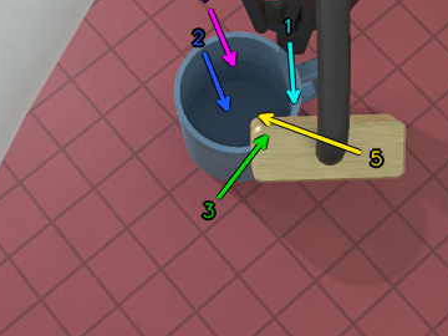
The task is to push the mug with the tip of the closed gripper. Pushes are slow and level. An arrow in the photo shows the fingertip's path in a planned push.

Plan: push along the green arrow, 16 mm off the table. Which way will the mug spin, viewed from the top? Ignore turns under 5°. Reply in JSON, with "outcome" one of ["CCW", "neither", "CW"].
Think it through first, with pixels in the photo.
The push goes from [219, 197] to [265, 137].
In the photo, it goes mostly up.
The center of mass is at [245, 111]. Projected to the push's height, it's at [245, 120].
The push's line passes right of the center of mass.
Pushing up, right of the center of mass, turns it counterclockwise.
Answer: {"outcome": "CCW"}
